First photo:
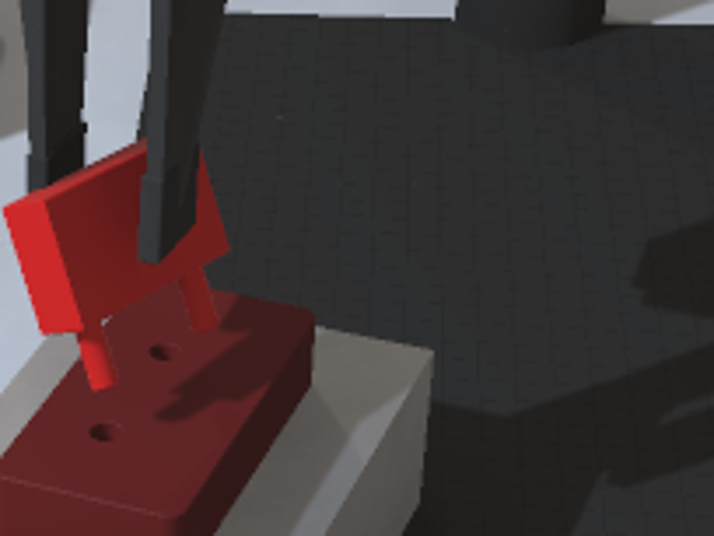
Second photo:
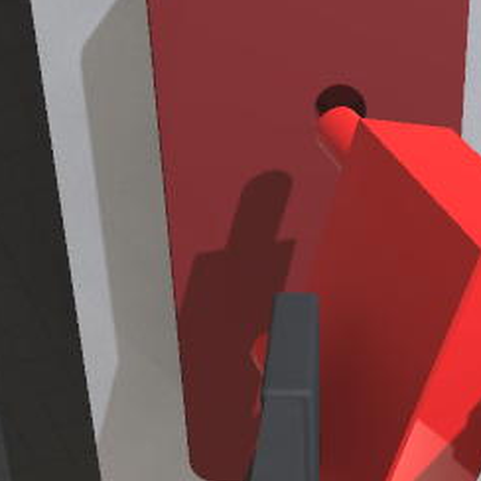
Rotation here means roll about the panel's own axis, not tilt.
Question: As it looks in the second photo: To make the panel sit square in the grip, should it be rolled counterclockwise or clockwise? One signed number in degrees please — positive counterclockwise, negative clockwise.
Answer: 18.0
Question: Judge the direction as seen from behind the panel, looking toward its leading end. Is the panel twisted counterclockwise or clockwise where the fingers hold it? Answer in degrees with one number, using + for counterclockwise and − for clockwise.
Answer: -18.0
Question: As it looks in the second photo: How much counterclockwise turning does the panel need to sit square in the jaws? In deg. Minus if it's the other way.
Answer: 18.0
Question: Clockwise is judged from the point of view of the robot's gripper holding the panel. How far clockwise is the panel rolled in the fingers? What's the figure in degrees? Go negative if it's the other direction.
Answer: 18.0
